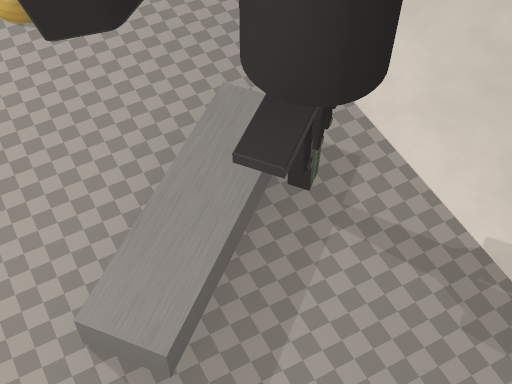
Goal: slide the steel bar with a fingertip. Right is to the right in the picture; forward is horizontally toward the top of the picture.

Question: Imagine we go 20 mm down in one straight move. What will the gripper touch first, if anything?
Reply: The table
